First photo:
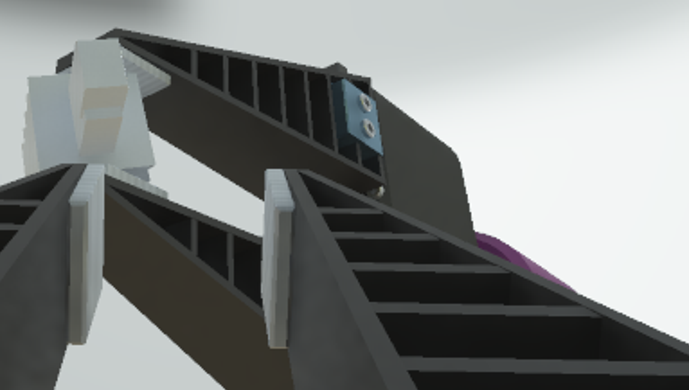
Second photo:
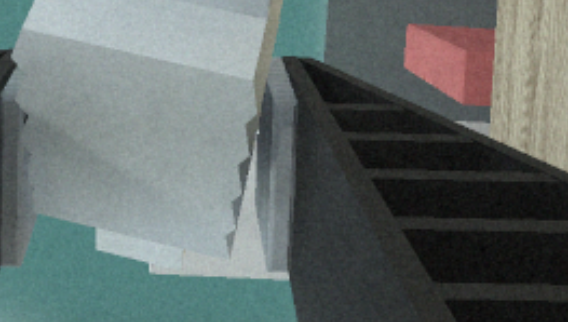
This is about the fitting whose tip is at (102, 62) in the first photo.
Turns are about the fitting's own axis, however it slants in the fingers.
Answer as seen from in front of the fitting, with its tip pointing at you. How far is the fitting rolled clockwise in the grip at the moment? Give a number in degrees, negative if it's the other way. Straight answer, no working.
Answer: -12

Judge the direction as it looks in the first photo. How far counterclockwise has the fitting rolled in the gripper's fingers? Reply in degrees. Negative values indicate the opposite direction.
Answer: 12

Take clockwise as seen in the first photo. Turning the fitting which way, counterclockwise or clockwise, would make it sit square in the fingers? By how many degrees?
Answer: clockwise, 12°

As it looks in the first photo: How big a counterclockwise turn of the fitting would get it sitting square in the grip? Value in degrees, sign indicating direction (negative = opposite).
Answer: -12
